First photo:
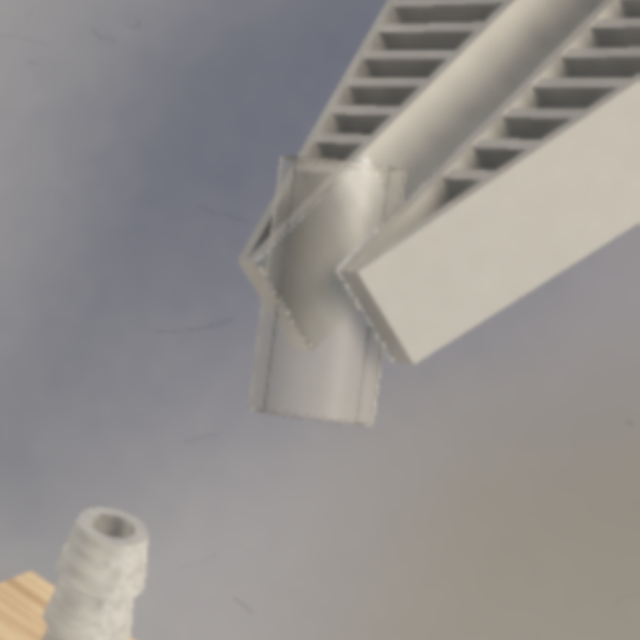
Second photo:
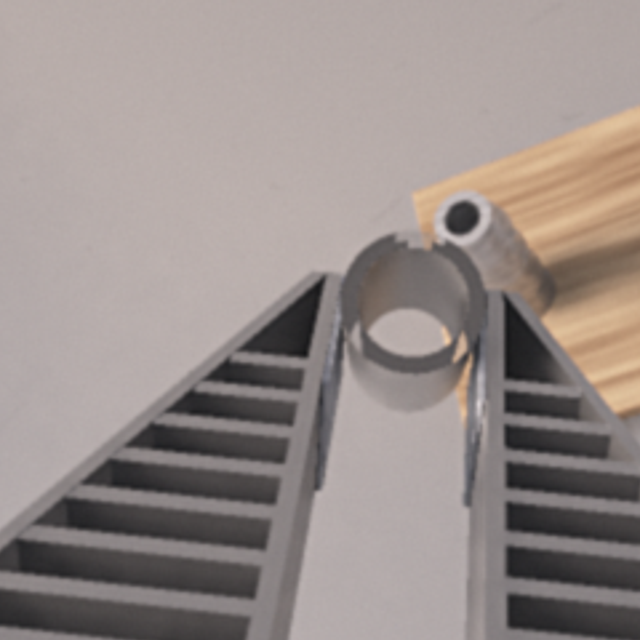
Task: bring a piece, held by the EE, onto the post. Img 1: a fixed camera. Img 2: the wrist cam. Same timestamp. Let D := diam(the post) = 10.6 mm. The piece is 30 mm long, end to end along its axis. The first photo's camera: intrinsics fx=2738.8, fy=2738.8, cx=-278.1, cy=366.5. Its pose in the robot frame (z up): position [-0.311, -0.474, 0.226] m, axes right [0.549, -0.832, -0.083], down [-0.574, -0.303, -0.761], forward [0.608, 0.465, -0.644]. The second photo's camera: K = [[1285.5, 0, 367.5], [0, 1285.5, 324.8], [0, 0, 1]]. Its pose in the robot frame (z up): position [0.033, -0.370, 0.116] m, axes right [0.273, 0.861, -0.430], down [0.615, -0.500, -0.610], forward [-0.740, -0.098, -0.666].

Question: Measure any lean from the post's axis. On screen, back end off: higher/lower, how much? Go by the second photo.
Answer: Lower, 11.0°
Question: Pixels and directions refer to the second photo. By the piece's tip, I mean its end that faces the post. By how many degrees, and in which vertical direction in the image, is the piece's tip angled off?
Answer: 11.0° up
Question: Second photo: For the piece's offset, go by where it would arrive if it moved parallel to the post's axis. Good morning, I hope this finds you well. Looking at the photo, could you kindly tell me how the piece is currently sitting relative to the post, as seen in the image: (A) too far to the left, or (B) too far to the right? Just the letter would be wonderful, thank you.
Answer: A
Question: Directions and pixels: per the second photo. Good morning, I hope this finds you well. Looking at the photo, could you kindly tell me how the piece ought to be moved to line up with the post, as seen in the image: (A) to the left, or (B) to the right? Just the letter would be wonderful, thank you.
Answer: B
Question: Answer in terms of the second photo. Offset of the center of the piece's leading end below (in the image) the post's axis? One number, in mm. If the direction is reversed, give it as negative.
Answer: +23.7
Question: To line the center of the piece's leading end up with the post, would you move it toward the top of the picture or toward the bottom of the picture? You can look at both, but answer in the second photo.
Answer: up
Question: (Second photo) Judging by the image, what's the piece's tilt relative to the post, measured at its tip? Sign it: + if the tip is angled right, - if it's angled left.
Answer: -22.2°
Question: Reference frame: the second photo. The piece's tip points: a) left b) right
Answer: a
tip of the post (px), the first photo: [113, 526]
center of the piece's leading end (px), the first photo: [310, 417]
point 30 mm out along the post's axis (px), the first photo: [175, 298]
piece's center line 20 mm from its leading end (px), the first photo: [332, 248]
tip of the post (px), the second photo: [462, 218]
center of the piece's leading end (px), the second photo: [407, 353]
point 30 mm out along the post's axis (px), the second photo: [376, 111]
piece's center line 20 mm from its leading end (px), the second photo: [410, 321]
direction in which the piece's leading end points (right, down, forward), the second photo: [0.01, 0.19, 0.98]
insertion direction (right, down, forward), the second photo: [0.40, 0.34, 0.85]
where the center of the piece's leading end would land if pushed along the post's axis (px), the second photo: [444, 385]
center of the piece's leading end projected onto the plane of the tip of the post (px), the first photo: [281, 510]
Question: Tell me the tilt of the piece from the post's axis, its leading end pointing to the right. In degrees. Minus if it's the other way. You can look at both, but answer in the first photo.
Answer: +8.6
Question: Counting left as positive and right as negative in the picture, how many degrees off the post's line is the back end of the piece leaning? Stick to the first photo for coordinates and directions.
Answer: 8.6°
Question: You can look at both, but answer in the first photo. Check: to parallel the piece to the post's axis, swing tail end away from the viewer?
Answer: no
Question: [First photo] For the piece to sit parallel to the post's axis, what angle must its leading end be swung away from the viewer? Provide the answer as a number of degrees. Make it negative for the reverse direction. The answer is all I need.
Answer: +23.6
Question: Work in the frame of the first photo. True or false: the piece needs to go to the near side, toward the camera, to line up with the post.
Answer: True
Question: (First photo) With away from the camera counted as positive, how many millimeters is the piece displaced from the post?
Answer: 15.4 mm
